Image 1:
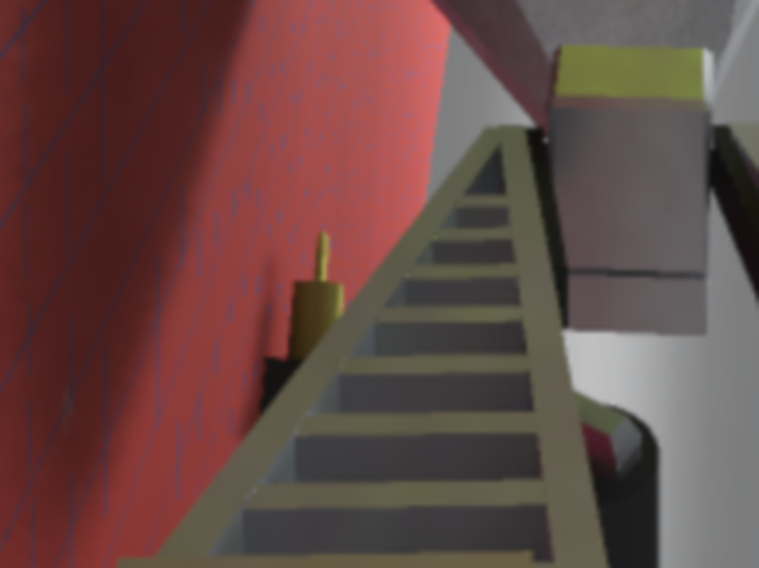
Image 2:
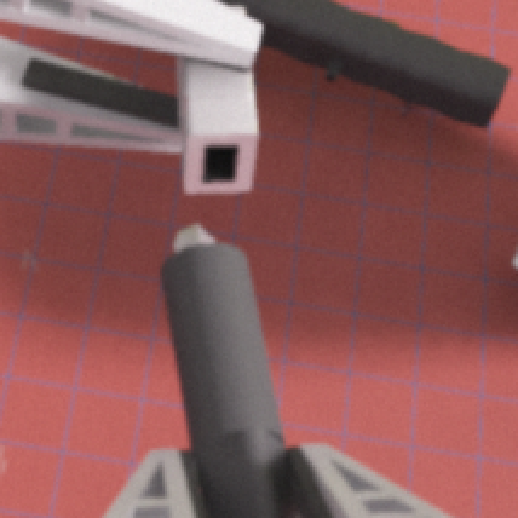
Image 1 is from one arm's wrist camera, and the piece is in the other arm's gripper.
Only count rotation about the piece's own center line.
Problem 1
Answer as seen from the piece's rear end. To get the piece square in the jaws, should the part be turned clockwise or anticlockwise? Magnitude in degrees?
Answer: clockwise, 30°
